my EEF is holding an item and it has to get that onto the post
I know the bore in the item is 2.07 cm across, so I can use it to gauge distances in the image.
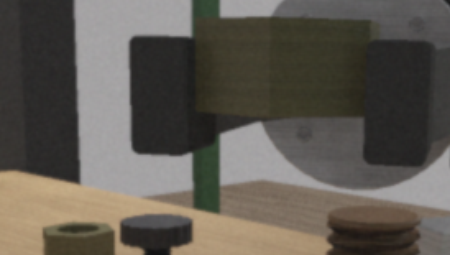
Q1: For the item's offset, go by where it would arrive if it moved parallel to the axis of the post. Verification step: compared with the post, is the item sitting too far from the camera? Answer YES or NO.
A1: NO
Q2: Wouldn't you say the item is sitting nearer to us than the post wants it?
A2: Yes
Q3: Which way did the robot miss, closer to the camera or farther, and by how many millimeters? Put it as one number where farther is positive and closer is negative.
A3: -6 mm
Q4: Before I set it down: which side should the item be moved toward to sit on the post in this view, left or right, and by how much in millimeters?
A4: Right, 17 millimeters
